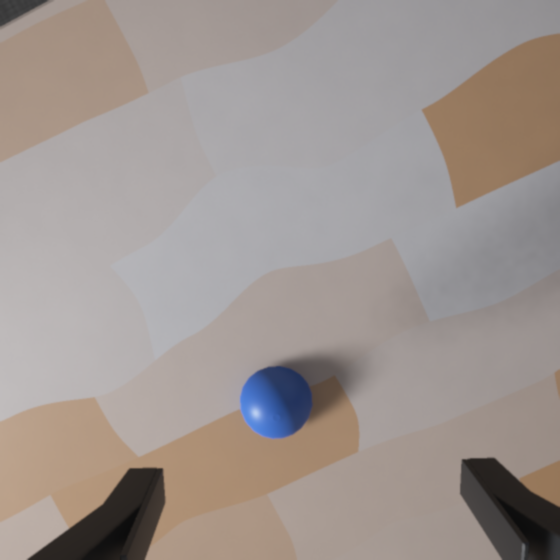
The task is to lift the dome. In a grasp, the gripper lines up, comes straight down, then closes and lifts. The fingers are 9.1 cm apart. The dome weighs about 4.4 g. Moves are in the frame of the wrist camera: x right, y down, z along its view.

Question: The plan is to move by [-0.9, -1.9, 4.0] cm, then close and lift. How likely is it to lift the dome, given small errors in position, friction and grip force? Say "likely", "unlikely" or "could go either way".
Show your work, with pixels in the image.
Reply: Open fingertips: [168, 391] and [397, 385]
Their height above the table: 0.9 cm
Way in: clear.
The fingers overlap it by 0.5 cm from their tips.
They meet a corner or a slope.
That's too steep for friction to hold.
Answer: unlikely

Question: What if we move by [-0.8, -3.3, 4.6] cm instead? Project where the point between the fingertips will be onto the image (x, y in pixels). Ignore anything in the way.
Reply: [285, 349]

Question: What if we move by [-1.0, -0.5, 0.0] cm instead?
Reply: [281, 463]
